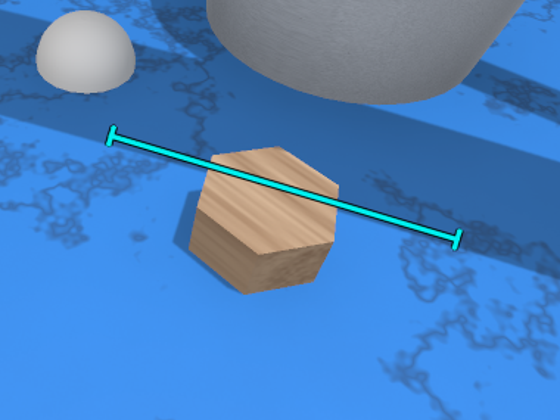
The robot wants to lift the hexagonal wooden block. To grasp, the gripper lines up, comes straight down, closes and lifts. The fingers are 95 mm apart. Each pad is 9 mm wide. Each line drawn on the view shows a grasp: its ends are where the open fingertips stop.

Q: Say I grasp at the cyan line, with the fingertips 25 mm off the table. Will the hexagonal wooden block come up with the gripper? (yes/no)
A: no
